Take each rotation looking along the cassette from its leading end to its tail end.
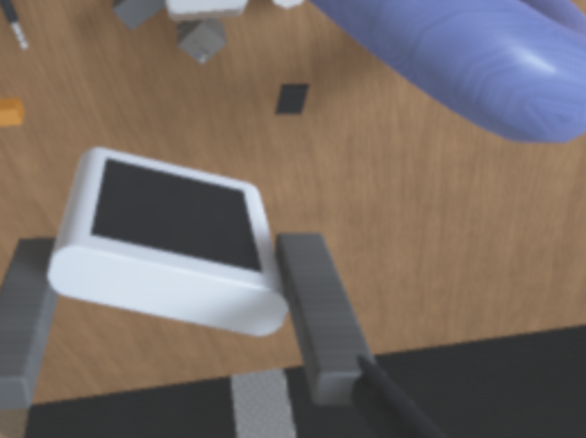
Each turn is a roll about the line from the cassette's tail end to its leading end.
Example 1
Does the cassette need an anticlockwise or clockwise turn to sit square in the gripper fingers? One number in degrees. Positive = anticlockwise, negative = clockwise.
-17
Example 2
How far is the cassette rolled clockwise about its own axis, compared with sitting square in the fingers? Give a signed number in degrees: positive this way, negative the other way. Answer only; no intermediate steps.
-17
